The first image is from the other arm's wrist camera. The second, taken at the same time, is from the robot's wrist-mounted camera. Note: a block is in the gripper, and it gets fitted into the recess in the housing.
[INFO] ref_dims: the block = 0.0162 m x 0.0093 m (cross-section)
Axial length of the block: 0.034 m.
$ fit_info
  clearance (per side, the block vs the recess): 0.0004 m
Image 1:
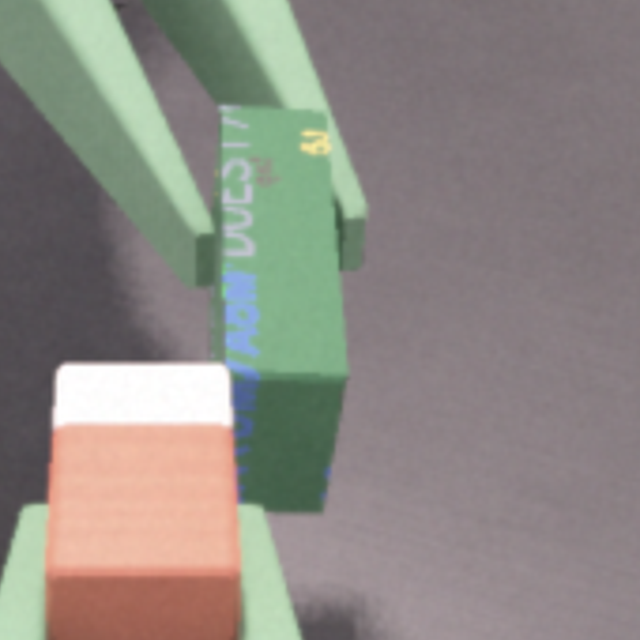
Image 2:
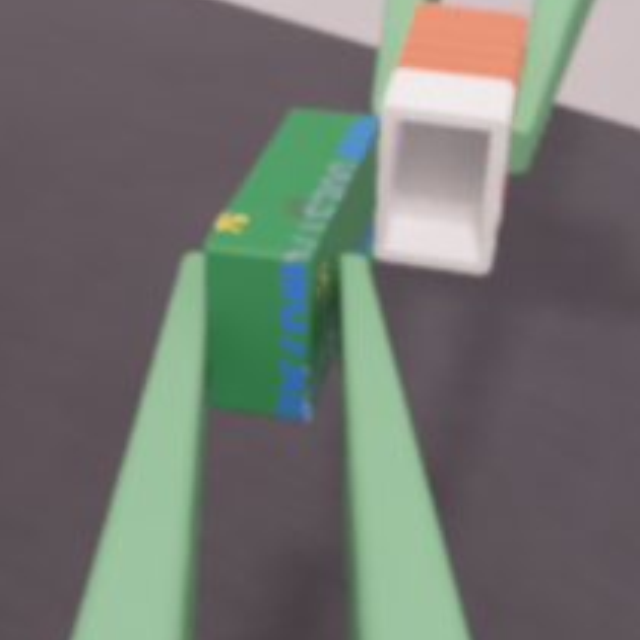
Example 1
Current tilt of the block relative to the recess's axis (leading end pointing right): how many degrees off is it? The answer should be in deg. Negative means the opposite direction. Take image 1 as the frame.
-2
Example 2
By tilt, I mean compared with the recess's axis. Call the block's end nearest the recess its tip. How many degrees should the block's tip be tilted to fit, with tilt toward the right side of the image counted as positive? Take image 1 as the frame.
2°
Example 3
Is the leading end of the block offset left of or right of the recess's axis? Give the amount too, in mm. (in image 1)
right, 10.6 mm
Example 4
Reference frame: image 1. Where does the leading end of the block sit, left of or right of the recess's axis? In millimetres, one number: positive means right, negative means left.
+10.6
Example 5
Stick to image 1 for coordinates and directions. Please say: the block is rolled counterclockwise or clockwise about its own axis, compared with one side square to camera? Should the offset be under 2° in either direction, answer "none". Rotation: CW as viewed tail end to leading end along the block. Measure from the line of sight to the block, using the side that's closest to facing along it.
counterclockwise
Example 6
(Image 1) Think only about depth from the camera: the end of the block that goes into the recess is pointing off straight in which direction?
Away from the camera
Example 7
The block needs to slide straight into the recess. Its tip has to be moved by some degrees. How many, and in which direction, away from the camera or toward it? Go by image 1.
10 degrees, toward the camera.
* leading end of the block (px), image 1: [276, 449]
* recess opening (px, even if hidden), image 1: [143, 469]
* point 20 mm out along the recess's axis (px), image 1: [143, 332]
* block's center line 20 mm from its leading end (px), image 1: [269, 280]
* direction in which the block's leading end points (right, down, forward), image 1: [-0.02, 0.75, -0.67]
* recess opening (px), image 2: [436, 191]
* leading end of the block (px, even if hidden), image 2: [335, 182]
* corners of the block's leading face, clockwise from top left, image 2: [298, 111], [377, 119], [371, 251], [295, 243]
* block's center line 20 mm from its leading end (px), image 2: [293, 264]
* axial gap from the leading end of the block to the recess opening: 1.8 mm
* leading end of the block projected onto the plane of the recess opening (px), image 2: [338, 173]
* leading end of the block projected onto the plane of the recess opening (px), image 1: [278, 463]
